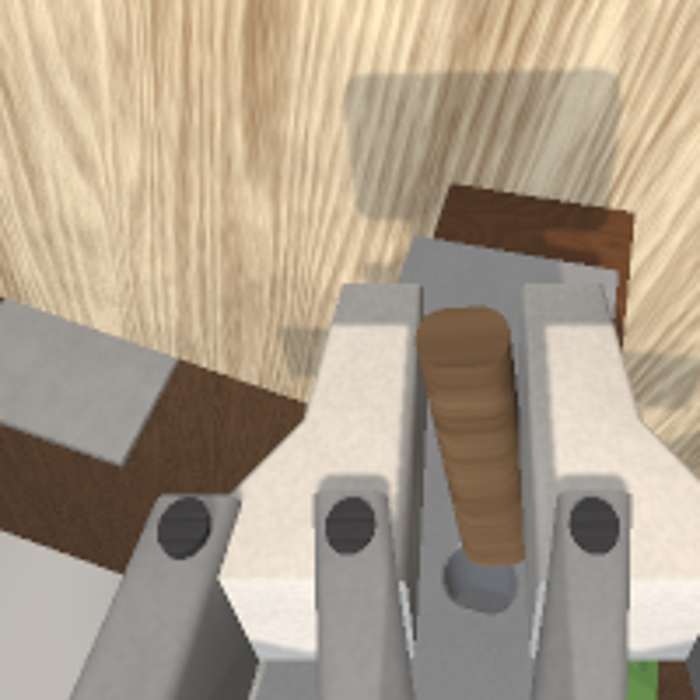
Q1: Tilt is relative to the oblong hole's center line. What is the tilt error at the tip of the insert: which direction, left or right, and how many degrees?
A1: Right, 2°
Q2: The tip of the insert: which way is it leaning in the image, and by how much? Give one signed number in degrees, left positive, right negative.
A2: -2°
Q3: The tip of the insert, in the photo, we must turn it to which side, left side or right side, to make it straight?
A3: left
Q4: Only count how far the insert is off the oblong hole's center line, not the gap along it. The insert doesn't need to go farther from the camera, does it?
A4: No, it doesn't.
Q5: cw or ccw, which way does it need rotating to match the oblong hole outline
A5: cw
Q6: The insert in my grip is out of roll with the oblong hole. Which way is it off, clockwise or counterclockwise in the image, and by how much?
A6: Counterclockwise, by 14°.
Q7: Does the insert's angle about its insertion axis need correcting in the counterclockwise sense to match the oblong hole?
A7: No.
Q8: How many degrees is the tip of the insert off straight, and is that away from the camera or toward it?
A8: 3°, toward the camera
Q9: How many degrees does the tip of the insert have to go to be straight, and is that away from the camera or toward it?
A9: 3°, away from the camera
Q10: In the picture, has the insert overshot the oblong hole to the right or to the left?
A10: It has overshot to the right.
